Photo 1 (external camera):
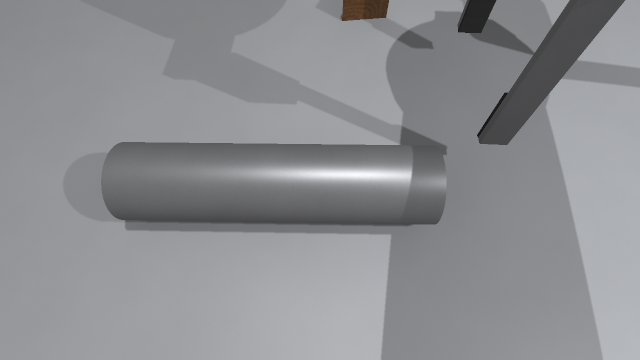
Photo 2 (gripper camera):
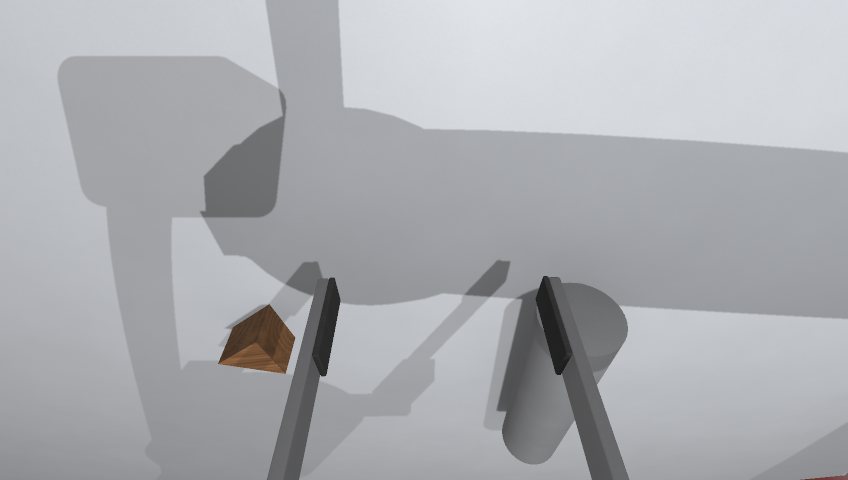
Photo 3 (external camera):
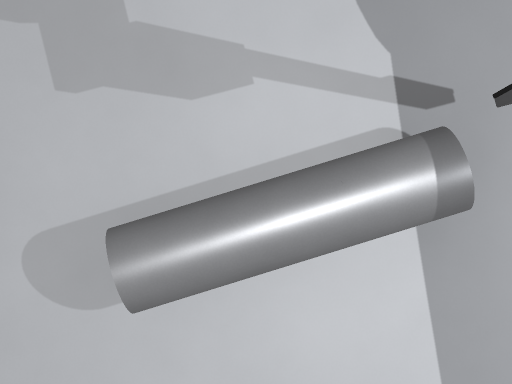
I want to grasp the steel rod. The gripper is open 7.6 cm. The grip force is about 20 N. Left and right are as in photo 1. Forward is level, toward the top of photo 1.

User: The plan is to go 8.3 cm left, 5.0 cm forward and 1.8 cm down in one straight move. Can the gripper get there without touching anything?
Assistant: No
